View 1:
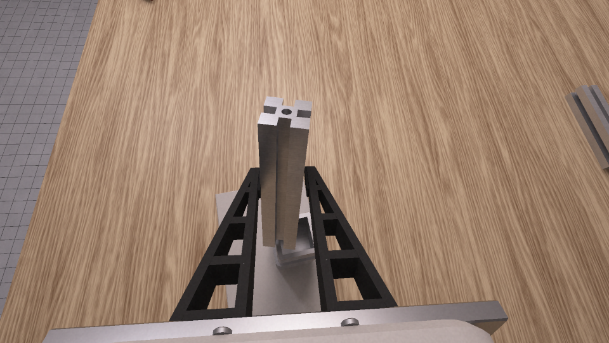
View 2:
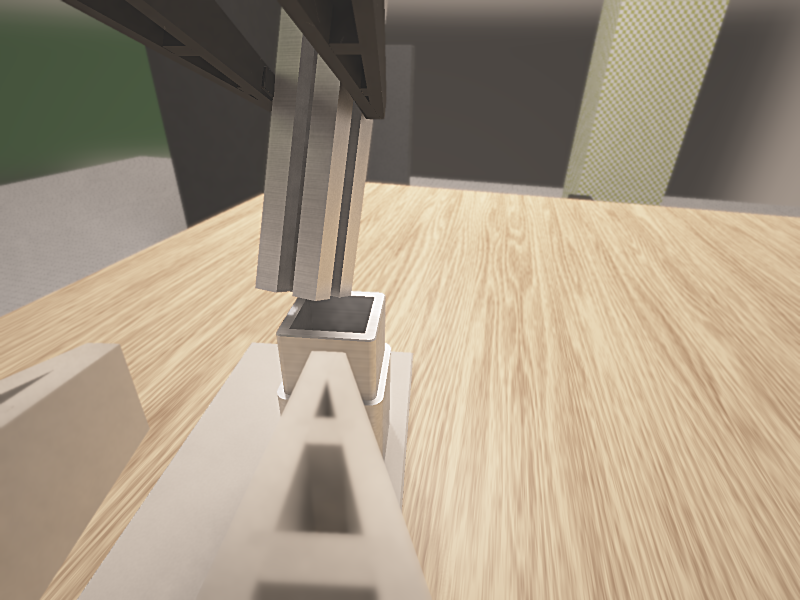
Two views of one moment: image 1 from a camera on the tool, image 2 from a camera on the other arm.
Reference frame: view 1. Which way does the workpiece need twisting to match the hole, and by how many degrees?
Counterclockwise, 19°
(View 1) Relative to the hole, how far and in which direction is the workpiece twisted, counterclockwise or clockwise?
It's twisted 19° clockwise.
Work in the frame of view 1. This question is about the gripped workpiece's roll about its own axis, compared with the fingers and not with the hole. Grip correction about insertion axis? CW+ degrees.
-9°
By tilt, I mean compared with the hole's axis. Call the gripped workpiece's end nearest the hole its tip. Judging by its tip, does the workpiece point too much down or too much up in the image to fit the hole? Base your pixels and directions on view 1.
down
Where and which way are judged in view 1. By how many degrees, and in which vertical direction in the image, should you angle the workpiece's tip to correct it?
22° up
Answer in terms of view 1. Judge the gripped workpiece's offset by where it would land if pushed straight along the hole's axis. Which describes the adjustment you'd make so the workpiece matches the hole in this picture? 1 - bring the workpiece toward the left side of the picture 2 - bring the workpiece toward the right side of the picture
2
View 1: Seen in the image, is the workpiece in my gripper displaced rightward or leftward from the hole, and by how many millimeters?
Leftward, 9.2 mm
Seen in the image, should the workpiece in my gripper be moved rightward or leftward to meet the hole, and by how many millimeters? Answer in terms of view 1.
Rightward, 9.2 mm
